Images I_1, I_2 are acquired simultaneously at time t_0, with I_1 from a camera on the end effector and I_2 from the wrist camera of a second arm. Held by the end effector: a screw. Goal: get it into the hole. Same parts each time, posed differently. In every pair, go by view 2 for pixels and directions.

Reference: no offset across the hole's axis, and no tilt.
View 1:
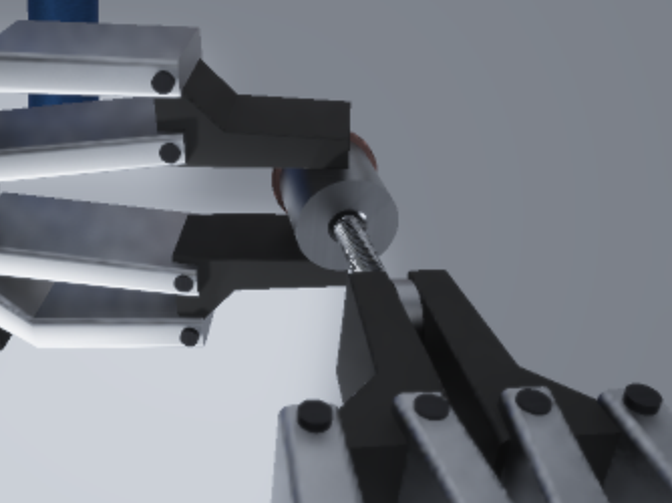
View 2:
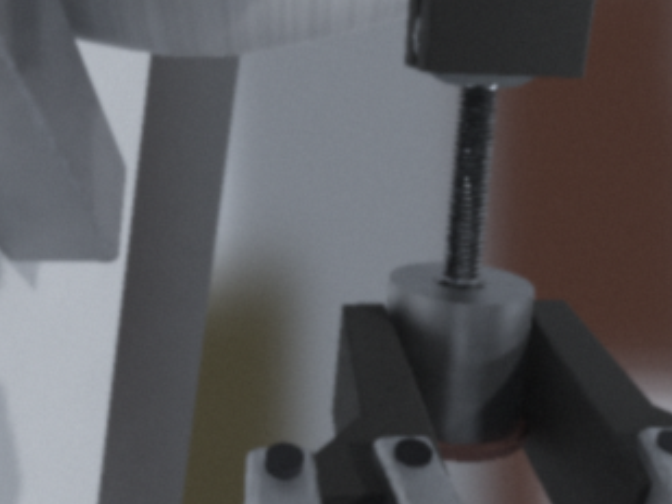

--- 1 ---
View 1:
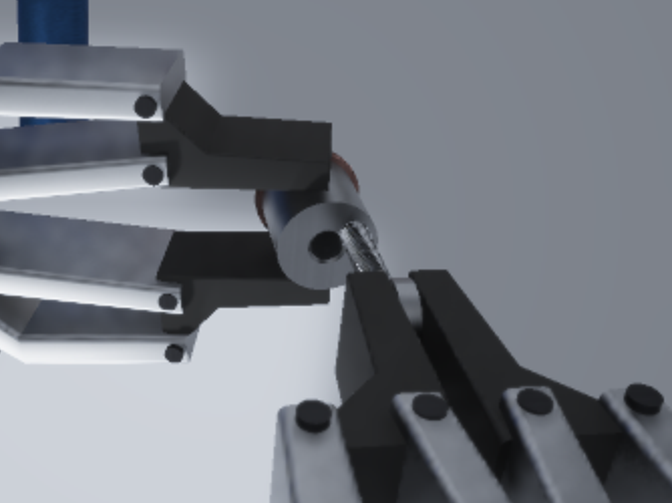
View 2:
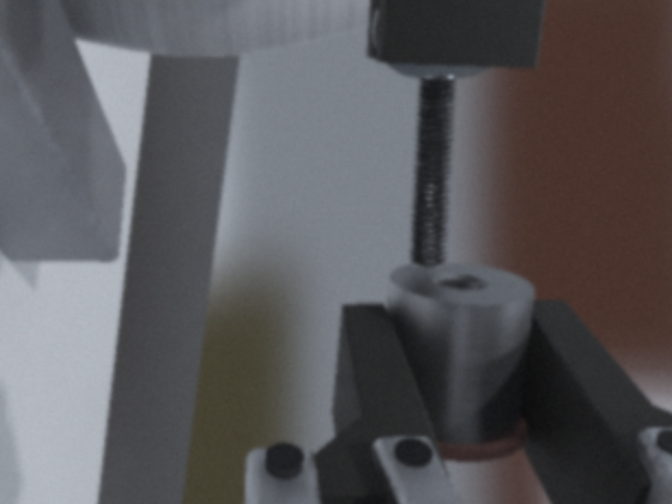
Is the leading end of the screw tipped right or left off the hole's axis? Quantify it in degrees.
Right, 1.6 degrees

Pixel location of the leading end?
(427, 263)

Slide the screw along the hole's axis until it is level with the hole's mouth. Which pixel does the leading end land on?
(426, 271)

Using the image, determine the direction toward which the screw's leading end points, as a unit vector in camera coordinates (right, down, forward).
[0.00, 0.96, 0.28]

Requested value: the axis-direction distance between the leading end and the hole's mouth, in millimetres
1.3 mm

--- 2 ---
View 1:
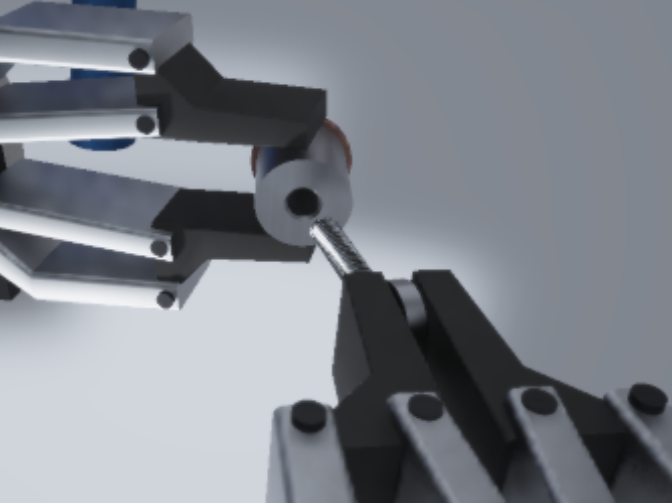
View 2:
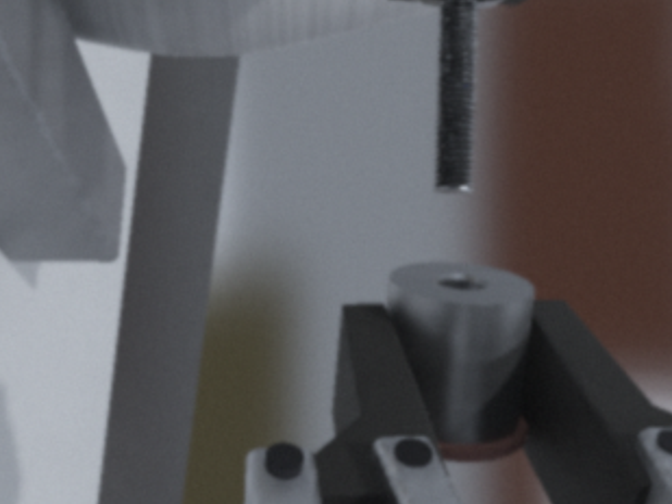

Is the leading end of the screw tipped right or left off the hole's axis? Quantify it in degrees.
Right, 3.5 degrees

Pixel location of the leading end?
(453, 191)

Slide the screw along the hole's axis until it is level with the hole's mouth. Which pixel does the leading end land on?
(445, 274)

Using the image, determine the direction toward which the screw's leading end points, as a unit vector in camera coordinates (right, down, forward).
[-0.04, 1.00, -0.06]

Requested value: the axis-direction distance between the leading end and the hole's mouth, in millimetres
13.2 mm

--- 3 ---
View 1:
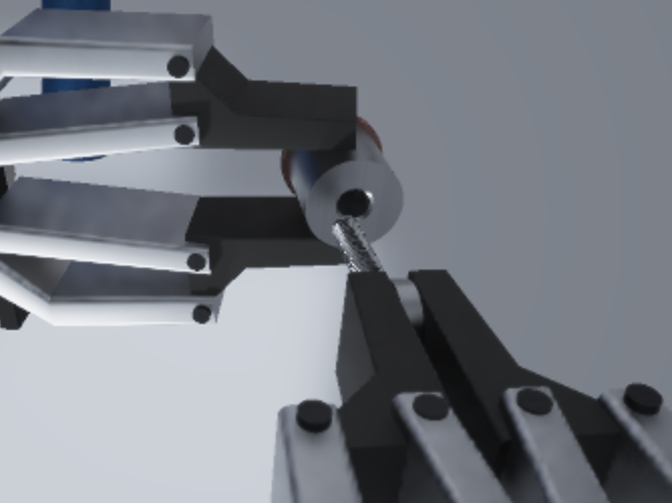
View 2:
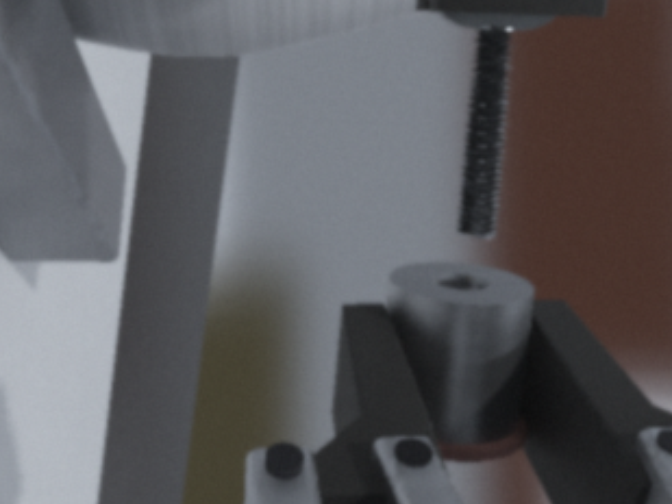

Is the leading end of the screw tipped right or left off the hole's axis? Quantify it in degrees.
Right, 0.3 degrees

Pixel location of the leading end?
(475, 234)

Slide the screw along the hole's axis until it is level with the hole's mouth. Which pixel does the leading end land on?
(470, 289)

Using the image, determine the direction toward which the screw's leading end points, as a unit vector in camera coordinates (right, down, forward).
[-0.03, 0.97, 0.23]

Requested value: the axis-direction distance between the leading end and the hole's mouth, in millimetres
8.5 mm

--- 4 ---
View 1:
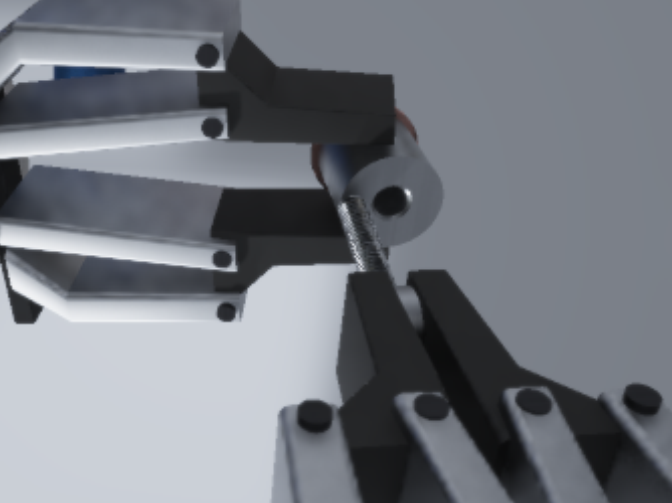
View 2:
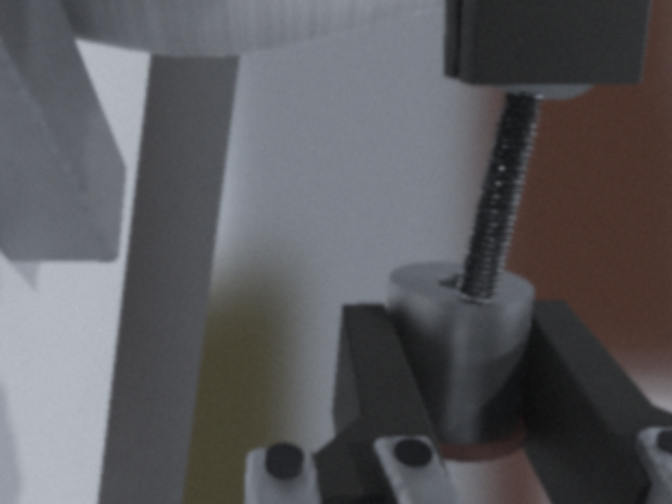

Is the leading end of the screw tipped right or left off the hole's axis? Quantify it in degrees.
Left, 7.2 degrees

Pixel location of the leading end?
(475, 296)

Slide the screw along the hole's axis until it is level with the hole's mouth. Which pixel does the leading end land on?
(475, 299)

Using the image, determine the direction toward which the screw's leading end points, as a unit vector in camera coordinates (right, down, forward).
[-0.16, 0.96, 0.24]

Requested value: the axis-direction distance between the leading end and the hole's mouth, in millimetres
0.5 mm
